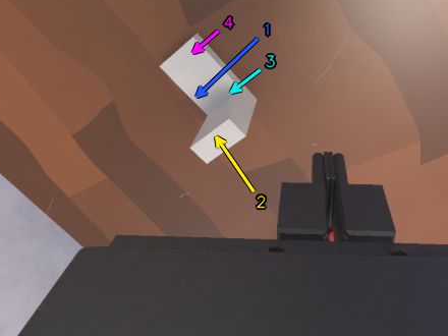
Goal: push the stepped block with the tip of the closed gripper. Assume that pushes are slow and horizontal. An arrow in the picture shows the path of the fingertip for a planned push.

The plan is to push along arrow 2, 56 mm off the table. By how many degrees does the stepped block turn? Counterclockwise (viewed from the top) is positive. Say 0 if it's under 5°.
0
